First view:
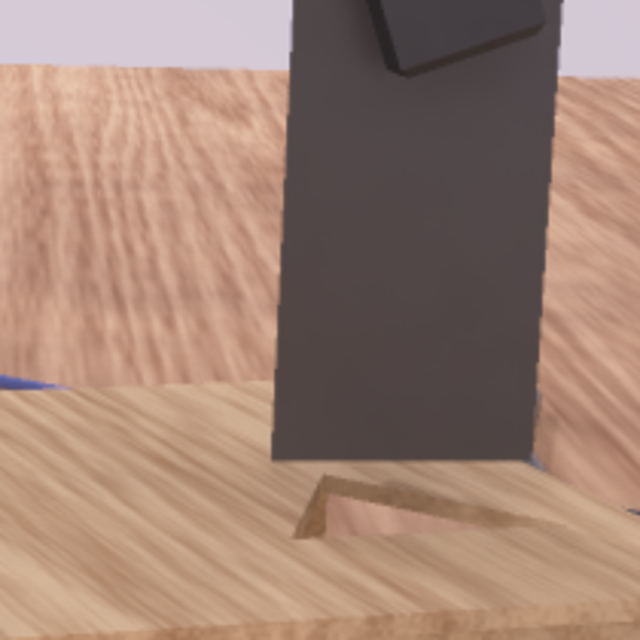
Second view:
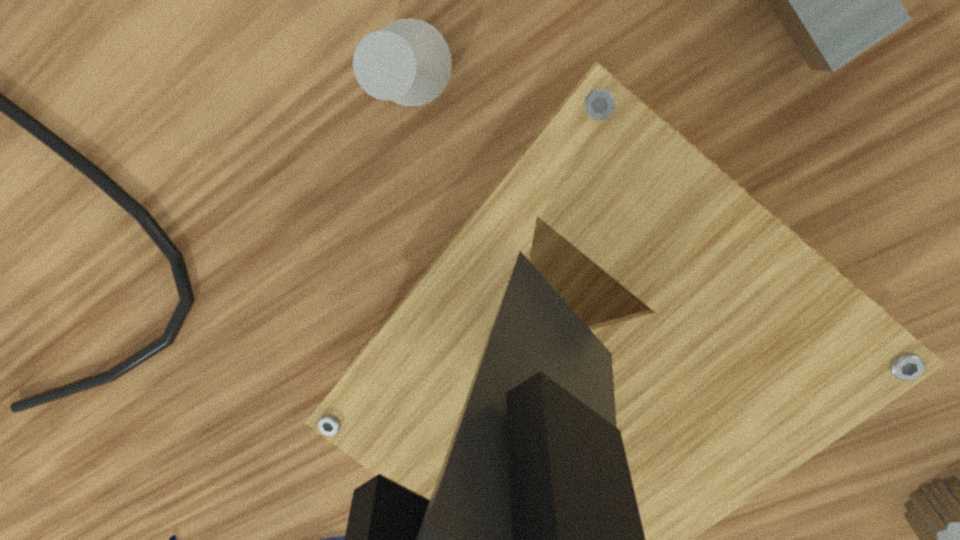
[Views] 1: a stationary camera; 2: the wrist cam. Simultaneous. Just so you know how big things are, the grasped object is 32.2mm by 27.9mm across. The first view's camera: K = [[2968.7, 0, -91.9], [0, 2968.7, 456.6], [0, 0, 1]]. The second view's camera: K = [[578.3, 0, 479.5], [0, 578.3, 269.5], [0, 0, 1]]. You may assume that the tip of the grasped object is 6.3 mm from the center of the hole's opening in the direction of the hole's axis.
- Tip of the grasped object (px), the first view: (381, 445)
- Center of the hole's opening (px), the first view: (392, 511)
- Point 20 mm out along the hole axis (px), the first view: (402, 348)
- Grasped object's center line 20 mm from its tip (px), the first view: (390, 284)
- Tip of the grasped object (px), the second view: (535, 325)
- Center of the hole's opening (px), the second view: (567, 295)
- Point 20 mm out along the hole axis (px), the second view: (563, 334)
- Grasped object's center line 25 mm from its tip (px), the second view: (523, 383)
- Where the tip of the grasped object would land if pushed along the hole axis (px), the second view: (537, 313)
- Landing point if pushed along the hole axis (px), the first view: (378, 495)

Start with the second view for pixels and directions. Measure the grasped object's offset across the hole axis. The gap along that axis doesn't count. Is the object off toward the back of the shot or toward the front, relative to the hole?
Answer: Toward the back

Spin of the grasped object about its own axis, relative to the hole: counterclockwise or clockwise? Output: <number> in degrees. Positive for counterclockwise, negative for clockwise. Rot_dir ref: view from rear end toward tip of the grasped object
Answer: -10

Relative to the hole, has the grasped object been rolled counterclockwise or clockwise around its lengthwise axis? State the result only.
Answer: Clockwise

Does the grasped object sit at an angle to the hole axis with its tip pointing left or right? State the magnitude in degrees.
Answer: 0°

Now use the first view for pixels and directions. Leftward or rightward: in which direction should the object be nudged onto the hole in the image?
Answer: Rightward

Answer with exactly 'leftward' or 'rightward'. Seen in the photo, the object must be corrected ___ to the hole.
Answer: rightward
